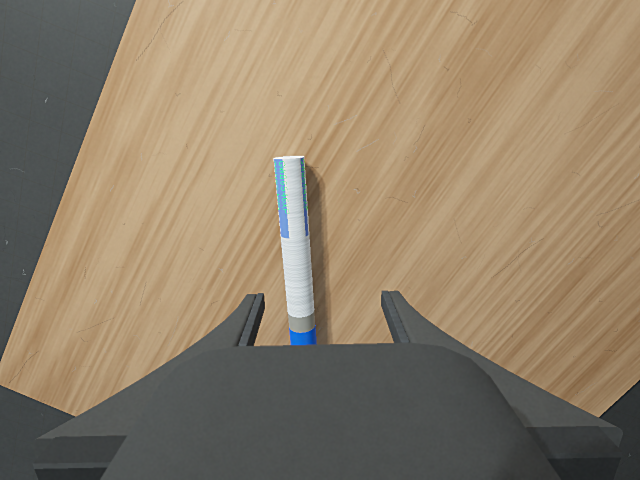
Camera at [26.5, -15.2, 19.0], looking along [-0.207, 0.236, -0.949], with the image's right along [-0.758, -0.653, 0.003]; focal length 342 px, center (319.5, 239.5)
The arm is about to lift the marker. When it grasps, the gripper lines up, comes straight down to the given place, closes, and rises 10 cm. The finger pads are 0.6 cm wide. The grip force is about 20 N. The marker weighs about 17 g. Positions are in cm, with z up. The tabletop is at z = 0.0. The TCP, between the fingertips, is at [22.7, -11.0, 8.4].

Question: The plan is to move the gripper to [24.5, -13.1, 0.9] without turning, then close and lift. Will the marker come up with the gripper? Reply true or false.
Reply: false

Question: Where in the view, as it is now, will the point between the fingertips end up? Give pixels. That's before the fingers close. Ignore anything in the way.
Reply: [321, 185]

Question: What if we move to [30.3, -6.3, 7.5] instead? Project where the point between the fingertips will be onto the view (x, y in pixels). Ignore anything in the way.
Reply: [74, 252]

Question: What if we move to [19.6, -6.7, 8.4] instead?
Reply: [311, 419]

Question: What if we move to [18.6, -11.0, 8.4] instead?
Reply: [407, 364]

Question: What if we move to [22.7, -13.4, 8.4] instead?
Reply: [369, 250]

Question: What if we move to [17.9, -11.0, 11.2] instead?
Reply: [445, 437]

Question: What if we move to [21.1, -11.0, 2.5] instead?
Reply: [345, 264]

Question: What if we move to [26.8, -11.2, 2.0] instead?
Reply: [262, 187]
